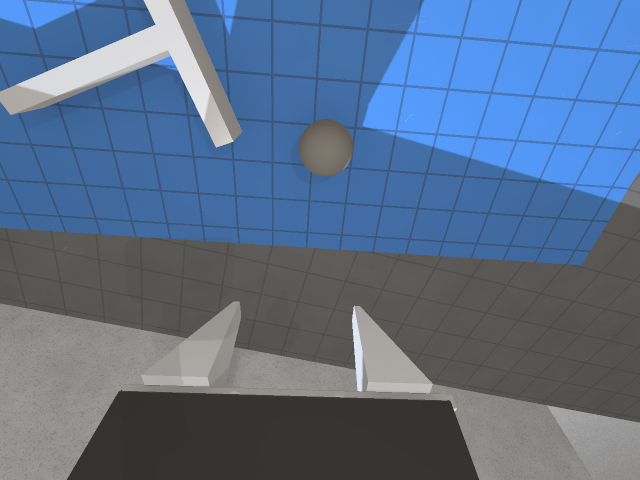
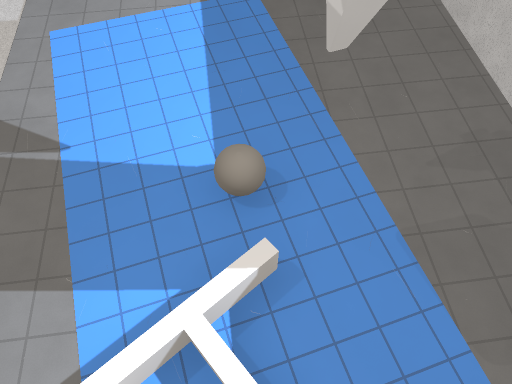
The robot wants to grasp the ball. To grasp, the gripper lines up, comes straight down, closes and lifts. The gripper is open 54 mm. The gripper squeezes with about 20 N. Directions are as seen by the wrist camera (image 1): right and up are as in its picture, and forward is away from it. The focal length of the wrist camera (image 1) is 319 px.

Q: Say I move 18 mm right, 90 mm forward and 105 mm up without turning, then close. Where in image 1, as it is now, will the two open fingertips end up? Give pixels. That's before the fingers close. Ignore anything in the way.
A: (294, 145) and (364, 148)

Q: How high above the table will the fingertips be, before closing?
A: 24 mm

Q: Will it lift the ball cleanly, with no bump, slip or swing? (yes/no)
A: yes

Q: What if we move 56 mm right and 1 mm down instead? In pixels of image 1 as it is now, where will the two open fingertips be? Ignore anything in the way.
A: (357, 309) and (469, 313)
